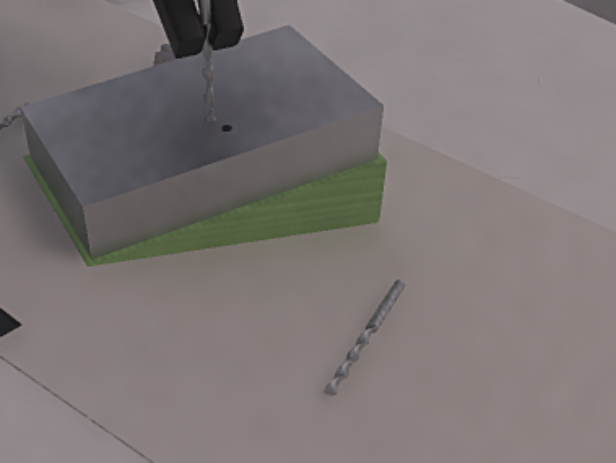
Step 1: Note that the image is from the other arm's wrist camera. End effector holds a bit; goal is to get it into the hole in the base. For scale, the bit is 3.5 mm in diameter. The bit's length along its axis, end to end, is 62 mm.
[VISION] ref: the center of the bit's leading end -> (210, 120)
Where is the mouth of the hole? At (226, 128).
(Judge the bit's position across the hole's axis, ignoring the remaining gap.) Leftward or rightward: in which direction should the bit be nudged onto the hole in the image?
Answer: Rightward

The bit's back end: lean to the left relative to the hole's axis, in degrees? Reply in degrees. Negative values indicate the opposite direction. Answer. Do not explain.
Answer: 1

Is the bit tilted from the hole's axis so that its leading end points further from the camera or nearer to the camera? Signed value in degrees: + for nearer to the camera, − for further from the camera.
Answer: 1

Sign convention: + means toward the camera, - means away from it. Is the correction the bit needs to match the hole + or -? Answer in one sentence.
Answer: The correction is +.

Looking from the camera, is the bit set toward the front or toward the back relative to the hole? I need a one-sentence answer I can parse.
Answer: It is set toward the back.

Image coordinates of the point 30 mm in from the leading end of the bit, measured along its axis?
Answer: (206, 34)

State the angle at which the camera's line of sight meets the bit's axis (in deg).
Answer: 56°

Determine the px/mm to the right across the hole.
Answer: 3.2

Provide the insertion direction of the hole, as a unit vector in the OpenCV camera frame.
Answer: [0.08, 0.71, 0.70]

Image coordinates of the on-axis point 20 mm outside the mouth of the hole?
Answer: (225, 72)

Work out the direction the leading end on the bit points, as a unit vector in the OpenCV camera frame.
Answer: [0.09, 0.72, 0.69]

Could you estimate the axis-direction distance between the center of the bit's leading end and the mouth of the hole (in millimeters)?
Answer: 0.2 mm

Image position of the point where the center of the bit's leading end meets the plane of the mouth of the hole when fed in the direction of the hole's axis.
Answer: (210, 120)
